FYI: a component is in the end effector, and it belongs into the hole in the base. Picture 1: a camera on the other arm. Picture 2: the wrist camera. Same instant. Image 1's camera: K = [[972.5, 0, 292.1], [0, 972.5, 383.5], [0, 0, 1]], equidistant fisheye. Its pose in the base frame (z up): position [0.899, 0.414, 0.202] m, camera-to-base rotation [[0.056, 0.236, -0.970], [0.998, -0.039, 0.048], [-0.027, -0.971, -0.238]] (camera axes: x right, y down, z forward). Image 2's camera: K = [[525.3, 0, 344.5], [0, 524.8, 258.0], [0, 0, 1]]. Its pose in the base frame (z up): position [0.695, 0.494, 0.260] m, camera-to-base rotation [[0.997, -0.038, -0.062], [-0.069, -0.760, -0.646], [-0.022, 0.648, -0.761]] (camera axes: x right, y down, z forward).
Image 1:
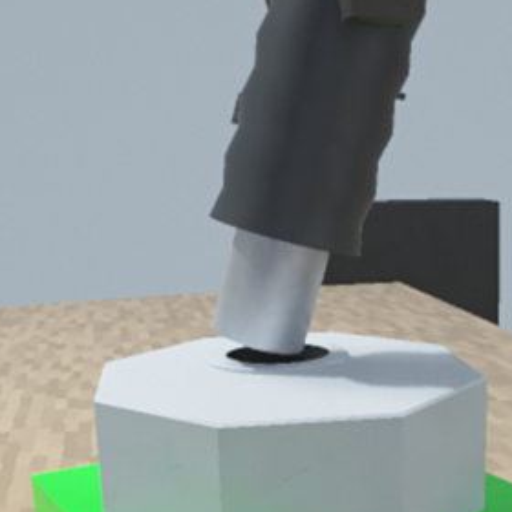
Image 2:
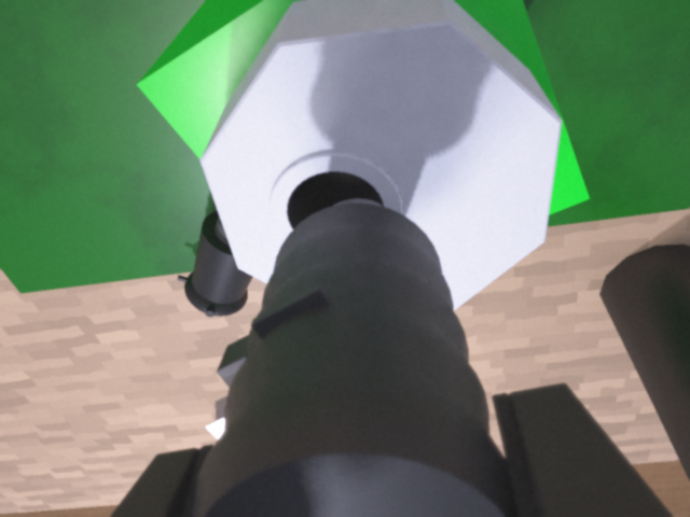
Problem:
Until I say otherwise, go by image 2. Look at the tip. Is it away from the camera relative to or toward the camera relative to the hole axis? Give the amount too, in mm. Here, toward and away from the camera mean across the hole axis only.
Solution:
away, 4 mm

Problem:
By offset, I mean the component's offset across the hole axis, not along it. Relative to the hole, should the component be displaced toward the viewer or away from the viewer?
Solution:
Toward the viewer

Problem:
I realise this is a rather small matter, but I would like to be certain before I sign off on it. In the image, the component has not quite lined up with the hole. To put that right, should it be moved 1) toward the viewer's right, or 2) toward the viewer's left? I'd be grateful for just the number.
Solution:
2

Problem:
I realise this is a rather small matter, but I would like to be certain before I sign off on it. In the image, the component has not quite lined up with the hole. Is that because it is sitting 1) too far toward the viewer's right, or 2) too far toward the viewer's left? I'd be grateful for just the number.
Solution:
1

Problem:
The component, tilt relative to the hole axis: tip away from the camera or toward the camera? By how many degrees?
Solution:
away, 16°

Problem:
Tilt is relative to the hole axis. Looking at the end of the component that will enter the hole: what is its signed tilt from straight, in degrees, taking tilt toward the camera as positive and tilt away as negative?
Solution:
-16°

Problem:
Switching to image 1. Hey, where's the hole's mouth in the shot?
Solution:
(277, 352)

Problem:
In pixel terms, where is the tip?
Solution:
(257, 339)

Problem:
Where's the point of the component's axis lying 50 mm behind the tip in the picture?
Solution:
(316, 116)

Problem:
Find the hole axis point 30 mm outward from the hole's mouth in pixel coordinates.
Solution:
(273, 219)

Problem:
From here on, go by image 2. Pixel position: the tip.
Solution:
(357, 238)

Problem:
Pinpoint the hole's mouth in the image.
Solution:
(335, 213)

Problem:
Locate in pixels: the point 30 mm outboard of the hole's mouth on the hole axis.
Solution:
(330, 303)

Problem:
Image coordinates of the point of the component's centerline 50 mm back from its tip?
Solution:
(356, 362)

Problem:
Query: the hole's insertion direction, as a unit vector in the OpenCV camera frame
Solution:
[0.02, -0.65, 0.76]

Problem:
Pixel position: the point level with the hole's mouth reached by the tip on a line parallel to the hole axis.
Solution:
(357, 228)

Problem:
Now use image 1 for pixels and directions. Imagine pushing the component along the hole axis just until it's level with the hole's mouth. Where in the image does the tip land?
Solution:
(257, 358)
